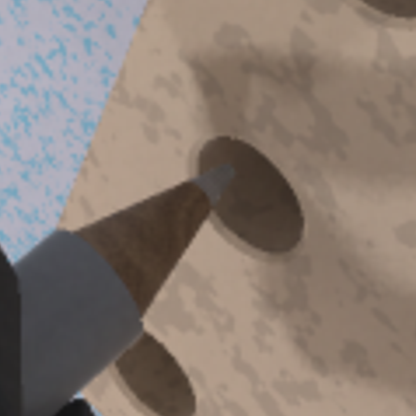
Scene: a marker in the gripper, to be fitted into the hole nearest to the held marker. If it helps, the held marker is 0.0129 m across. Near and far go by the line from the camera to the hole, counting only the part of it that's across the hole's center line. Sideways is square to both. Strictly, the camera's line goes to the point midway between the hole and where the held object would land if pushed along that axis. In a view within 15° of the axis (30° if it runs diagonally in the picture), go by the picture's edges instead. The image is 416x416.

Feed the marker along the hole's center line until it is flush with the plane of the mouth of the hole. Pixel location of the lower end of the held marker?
(232, 167)
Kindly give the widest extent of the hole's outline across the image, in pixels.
137 px
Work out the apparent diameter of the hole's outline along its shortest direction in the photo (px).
78 px
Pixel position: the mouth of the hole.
(244, 199)
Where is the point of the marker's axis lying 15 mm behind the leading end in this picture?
(124, 259)
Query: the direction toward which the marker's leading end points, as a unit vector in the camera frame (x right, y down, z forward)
[0.75, -0.50, 0.43]
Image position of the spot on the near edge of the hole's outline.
(275, 173)
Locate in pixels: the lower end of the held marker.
(230, 168)
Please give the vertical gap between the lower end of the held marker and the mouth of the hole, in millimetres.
0.3 mm
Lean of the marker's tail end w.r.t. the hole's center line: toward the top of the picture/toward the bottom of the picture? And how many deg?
Down, 1°
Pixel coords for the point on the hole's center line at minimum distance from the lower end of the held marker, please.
(242, 200)
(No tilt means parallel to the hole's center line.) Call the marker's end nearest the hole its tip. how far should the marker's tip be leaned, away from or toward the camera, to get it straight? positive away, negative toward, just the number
+12°
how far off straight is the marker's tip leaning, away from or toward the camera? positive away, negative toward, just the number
-12°
